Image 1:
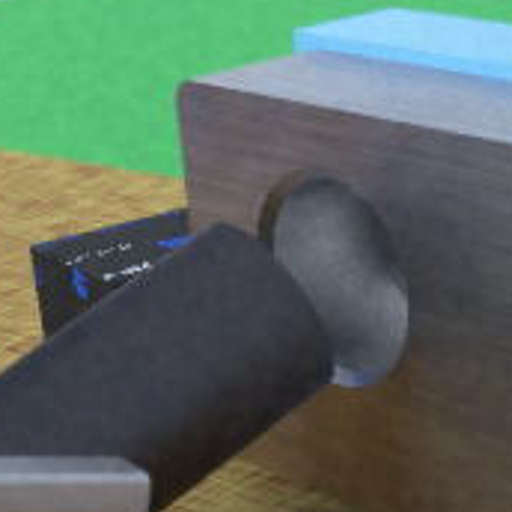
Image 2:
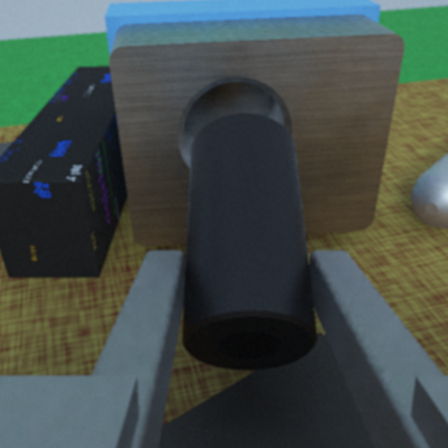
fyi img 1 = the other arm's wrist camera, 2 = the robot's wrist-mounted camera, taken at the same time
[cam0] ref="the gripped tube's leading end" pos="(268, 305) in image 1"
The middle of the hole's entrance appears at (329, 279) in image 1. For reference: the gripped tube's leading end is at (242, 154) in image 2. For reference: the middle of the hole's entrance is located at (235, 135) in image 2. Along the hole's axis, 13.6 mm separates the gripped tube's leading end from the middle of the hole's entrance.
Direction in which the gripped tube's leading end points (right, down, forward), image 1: [0.71, -0.60, 0.37]
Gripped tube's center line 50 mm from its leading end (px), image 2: (247, 300)
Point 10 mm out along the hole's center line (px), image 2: (239, 147)
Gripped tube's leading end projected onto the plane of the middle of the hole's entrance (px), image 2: (236, 136)
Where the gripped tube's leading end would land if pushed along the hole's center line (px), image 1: (332, 283)
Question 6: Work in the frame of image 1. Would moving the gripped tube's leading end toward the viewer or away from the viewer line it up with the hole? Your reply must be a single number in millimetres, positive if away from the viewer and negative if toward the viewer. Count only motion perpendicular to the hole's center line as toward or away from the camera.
0
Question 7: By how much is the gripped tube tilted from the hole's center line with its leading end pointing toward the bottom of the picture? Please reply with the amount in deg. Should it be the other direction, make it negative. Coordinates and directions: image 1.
-16
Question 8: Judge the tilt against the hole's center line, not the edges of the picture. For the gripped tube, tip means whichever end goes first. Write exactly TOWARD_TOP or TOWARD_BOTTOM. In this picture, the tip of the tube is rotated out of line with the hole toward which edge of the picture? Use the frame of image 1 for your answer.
TOWARD_TOP
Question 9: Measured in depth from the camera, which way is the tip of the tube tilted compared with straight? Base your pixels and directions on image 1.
Toward the camera
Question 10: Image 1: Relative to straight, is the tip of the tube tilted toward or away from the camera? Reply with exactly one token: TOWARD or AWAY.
TOWARD
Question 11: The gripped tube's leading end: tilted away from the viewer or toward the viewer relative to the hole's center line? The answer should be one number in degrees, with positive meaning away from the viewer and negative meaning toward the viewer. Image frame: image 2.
-17
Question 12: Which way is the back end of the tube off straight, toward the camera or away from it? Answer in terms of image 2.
Away from the camera, by 17°.
